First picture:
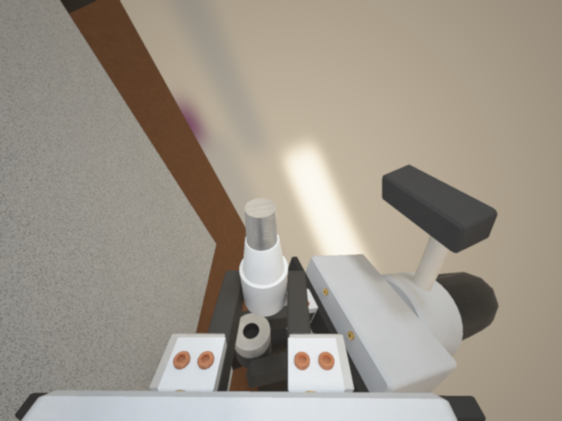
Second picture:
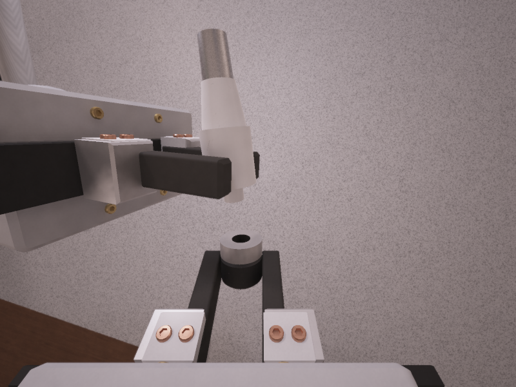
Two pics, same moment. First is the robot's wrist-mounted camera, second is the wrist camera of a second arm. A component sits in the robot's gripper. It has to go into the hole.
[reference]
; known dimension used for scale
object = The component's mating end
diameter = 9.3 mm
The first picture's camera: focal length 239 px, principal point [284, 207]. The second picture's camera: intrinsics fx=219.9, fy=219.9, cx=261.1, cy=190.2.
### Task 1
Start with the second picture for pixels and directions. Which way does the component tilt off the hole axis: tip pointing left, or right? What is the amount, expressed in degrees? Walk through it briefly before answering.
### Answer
Tip at [234, 200]
50 mm back along its center line: [218, 81]
If it were straight, that would be at [230, 80]
The difference has a component of 12.3 px left
At about 2.52 px/mm, that's 12.3 / 2.52 = 4.9 mm
Its tail end leans asin(4.9 / 50) = 6° that way, so its tip points right
Answer: Right, 6°

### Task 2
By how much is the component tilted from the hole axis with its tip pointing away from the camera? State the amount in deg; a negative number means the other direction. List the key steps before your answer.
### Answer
Tip at [234, 200]
50 mm back along its center line: [218, 81]
If it were straight, that would be at [230, 80]
The difference has a component of 0.6 px away from the camera
At about 0.59 px/mm, that's 0.6 / 0.59 = 1.0 mm
Its tail end leans asin(1.0 / 50) = 1° that way, so its tip points toward the camera
Answer: -1

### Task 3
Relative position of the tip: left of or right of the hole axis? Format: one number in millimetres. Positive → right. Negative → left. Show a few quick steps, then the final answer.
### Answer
Tip at [234, 200], hole at [241, 238]
Gap along the axis ≈ 24.1 mm
Pushed straight in, it lands at [235, 247]
Its miss has a component of 5.6 px left
Scale that way ≈ 1.99 px/mm
Offset = 5.6 / 1.99 = 2.8 mm
Answer: -2.8

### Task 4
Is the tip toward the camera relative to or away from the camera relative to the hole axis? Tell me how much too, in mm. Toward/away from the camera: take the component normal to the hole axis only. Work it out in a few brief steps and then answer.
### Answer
The second picture: tip at [234, 200], hole at [241, 238]
The first picture: tip at [265, 303], hole at [251, 330]
Let g be the gap along the axis, d the offset away from the second picture's camera, and s the offset to the right in the second picture
s ≈ -2.8 mm
In the second picture it looks 17.3 mm out along the axis: 0.89 g + 0.45 d + 0.01 s = 17.3
In the first picture it looks 9.8 mm across the axis (right is positive): -0.98 d - 0.19 s = 9.8
Solving: g = 24.3 mm, d = -9.5 mm
Answer: Toward, 9.5 mm

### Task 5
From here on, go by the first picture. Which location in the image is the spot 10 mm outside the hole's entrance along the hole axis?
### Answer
[249, 321]

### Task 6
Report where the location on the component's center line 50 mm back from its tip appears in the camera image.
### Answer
[262, 238]

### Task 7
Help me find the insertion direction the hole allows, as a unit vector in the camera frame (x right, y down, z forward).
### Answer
[0.00, 0.83, 0.55]

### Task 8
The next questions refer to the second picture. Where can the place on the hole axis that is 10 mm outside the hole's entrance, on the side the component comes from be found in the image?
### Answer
[240, 220]

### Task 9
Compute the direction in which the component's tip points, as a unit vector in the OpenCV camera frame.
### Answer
[0.10, 0.97, 0.24]

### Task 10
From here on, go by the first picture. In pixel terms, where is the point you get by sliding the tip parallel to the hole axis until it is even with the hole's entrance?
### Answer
[267, 328]
